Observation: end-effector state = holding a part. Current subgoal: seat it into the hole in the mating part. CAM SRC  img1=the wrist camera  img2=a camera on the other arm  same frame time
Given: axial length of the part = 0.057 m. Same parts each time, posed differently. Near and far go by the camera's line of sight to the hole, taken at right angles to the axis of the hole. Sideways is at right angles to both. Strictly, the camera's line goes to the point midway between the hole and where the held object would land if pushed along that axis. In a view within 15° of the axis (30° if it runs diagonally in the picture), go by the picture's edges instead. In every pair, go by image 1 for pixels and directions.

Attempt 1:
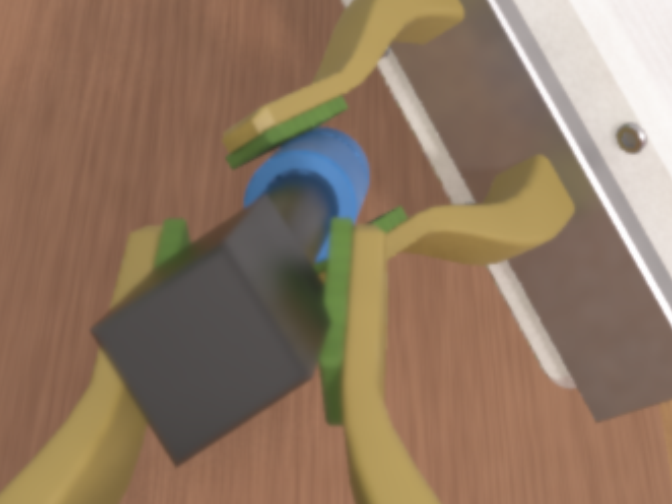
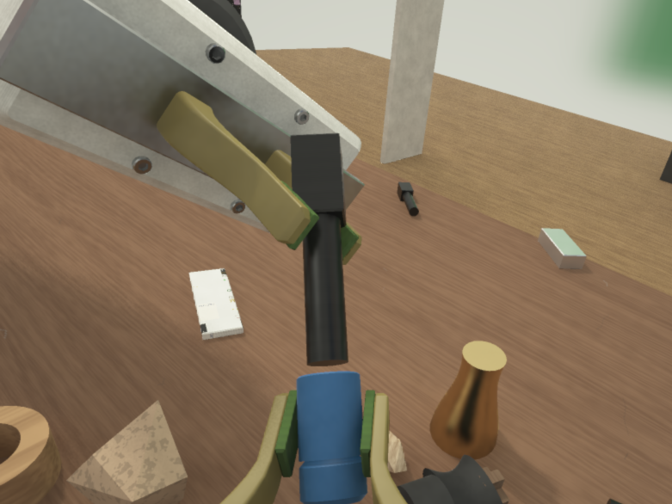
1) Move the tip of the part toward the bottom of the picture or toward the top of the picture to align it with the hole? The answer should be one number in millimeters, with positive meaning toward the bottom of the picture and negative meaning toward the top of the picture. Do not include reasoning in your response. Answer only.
0

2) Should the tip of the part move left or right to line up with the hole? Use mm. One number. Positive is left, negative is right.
0

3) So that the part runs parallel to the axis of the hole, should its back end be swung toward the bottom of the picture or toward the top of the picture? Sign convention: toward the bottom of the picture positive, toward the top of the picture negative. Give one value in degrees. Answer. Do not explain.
0

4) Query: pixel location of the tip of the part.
(296, 212)

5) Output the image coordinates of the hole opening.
(299, 208)

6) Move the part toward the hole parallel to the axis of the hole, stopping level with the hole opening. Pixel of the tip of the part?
(299, 208)

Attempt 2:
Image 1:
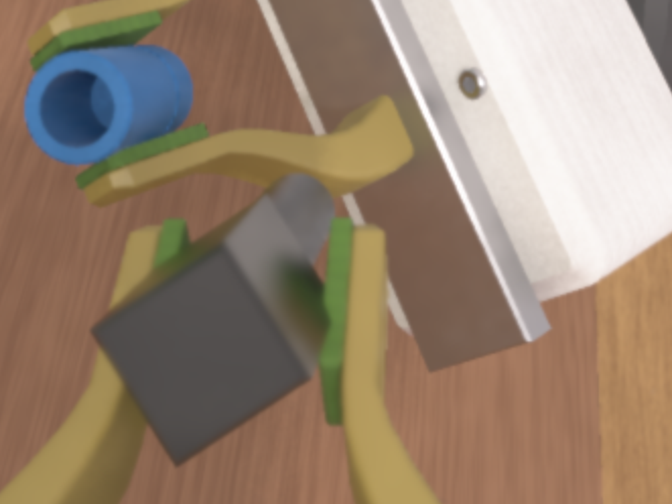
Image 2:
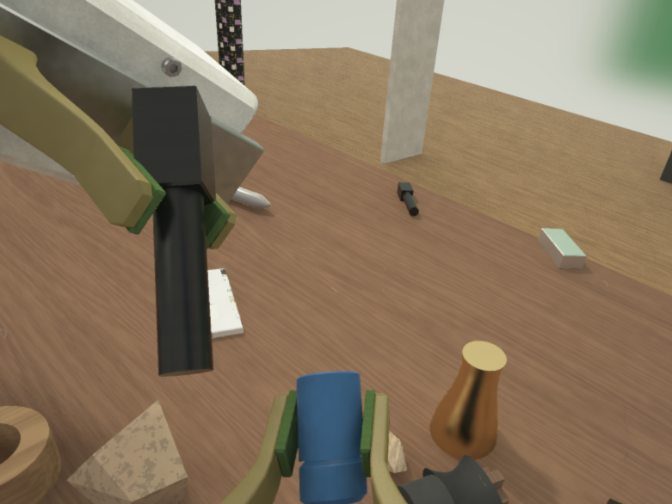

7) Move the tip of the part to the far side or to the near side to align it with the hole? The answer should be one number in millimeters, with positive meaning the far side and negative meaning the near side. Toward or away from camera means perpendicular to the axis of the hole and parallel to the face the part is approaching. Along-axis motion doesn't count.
21

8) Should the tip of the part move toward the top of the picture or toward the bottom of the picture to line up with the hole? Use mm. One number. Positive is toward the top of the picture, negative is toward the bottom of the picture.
23

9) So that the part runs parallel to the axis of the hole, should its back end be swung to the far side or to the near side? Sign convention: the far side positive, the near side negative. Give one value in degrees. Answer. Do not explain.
5

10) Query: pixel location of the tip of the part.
(296, 212)

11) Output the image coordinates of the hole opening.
(76, 108)

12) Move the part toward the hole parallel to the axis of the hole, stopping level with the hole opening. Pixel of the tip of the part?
(297, 211)
